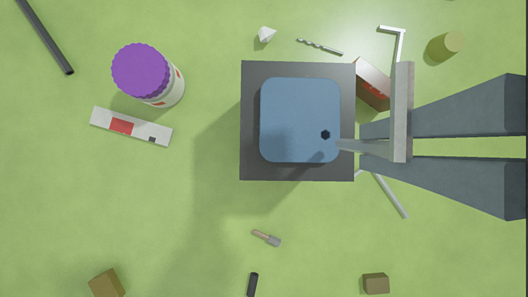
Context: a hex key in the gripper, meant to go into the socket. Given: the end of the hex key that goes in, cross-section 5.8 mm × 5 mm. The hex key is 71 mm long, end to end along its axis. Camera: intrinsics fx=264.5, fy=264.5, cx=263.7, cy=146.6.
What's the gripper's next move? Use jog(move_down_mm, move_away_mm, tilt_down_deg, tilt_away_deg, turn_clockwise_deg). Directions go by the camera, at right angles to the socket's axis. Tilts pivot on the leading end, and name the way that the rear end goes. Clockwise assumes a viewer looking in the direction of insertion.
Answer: jog(-5.8, -3.1, -2, 4, 1)
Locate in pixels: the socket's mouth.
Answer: (325, 134)
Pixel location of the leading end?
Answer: (339, 143)
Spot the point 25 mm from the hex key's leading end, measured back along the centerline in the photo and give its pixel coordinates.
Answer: (353, 145)
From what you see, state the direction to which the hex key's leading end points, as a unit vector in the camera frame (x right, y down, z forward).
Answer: [0.04, -0.04, 1.00]
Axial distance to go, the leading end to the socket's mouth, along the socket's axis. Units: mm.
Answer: 14 mm
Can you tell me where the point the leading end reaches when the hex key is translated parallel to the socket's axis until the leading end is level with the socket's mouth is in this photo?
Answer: (331, 144)
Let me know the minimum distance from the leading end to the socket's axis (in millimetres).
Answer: 7
